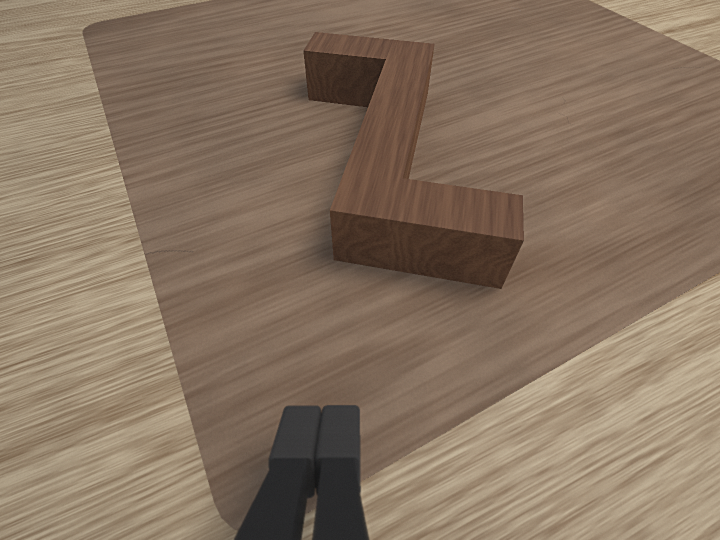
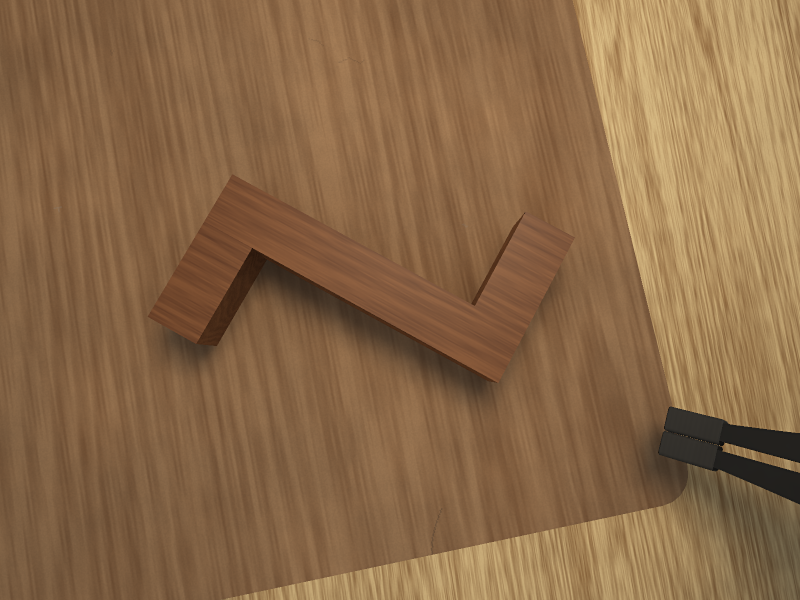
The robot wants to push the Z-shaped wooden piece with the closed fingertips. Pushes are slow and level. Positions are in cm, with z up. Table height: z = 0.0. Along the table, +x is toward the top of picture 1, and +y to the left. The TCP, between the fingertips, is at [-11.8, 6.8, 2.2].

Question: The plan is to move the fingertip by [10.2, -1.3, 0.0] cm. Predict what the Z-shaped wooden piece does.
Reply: It slides along with almost no turn.

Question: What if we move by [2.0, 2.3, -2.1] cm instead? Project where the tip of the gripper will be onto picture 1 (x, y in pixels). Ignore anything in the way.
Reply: [264, 383]

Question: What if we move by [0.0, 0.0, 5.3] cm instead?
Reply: [300, 325]
